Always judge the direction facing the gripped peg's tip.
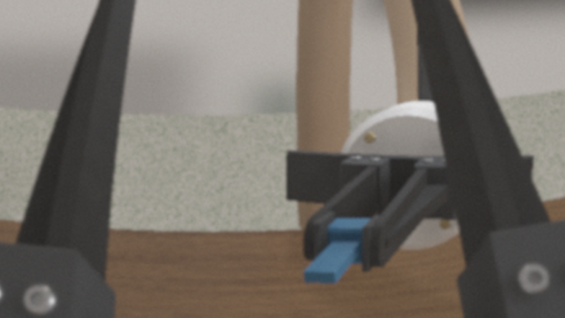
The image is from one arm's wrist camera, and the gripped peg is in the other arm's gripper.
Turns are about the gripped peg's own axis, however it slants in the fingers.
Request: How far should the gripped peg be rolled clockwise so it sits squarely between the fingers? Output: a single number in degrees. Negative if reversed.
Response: 5
